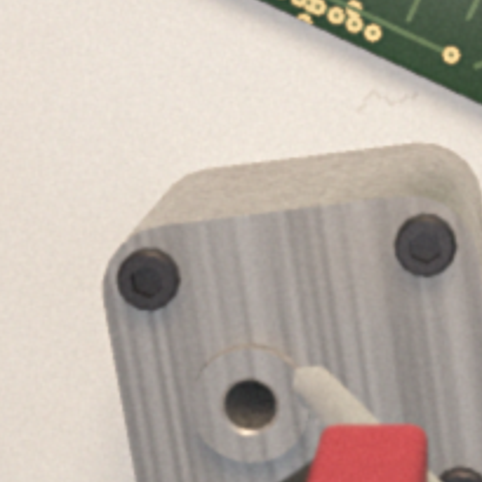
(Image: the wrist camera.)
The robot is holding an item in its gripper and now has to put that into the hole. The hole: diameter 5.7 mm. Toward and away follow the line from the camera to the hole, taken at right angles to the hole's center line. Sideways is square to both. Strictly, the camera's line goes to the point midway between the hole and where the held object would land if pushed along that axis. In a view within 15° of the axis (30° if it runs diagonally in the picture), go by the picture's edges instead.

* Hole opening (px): (249, 406)
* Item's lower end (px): (298, 370)
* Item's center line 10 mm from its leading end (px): (323, 396)
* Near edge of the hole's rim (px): (258, 383)
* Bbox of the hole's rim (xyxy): [223, 381, 276, 431]
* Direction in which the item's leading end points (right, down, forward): [-0.34, -0.23, 0.91]
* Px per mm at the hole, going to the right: 9.3
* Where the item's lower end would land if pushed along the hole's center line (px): (309, 340)
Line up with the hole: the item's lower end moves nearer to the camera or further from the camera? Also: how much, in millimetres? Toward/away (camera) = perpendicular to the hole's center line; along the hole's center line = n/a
9 mm further
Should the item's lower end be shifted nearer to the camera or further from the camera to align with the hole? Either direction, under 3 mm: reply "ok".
Further
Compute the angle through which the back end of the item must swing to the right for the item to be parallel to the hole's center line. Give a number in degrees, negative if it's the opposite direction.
-18
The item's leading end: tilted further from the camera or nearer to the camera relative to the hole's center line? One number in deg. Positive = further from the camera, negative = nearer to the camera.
+8
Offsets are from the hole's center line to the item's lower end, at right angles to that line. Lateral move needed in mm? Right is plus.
-3 mm
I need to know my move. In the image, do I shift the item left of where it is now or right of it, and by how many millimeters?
Left of it, 3 mm
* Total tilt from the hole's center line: 20 degrees
